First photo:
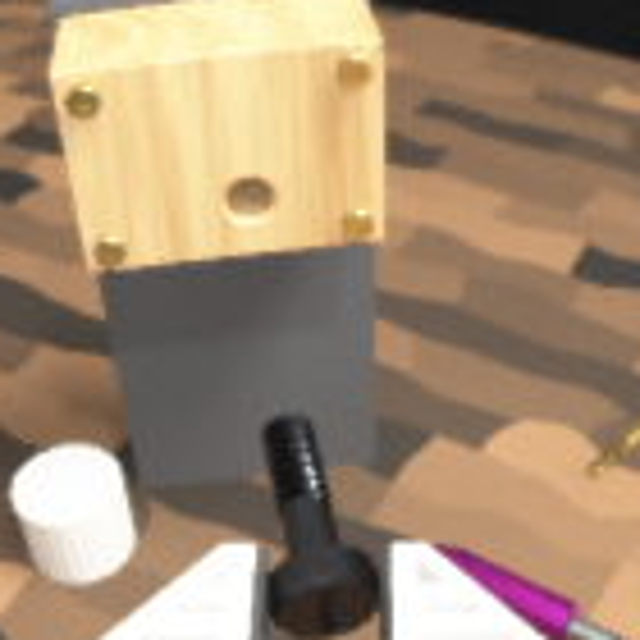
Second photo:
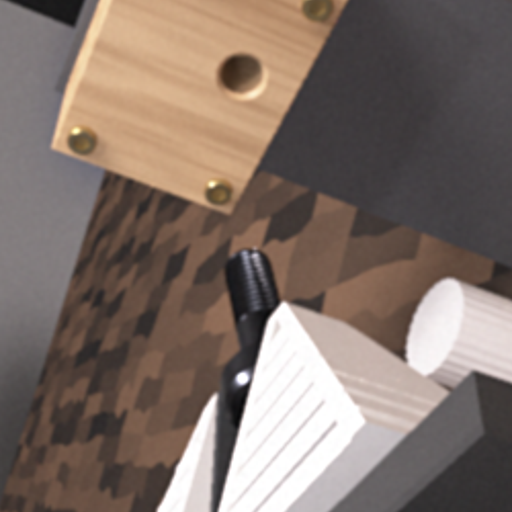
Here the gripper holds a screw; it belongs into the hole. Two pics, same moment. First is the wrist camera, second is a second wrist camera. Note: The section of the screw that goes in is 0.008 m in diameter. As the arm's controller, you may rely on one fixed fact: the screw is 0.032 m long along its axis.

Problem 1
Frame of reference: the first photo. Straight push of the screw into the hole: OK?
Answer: Not yet. Tilt the screw's rear end 3 degrees to the left and 6 degrees nearer to the camera, pivoting on its tip. Then guide it straight in.
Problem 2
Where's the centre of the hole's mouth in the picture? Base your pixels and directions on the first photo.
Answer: (249, 200)
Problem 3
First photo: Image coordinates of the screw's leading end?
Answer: (286, 430)
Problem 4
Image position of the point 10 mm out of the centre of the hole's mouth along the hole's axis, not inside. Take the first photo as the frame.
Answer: (253, 227)
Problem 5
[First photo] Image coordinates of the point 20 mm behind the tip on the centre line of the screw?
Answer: (311, 537)
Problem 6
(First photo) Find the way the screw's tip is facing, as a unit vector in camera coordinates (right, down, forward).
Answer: [-0.16, -0.77, 0.61]
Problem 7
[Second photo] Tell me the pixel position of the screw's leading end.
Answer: (247, 266)
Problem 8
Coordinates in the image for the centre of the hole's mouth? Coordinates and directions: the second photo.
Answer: (241, 76)
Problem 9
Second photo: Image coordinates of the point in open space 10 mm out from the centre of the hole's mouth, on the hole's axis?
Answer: (242, 99)
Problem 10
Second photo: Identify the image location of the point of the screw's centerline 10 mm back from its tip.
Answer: (256, 304)
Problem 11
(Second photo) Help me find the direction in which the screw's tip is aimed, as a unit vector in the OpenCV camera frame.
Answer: [-0.12, -0.63, 0.77]
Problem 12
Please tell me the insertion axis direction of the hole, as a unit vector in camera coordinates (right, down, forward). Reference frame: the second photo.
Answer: [0.00, -0.64, 0.77]
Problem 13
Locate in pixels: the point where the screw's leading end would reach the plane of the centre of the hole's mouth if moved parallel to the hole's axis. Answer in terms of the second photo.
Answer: (242, 75)
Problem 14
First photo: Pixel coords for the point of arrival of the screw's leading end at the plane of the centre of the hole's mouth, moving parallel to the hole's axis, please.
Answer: (251, 200)
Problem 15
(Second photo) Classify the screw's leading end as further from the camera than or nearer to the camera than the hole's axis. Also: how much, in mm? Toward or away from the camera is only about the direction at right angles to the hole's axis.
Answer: 0 mm
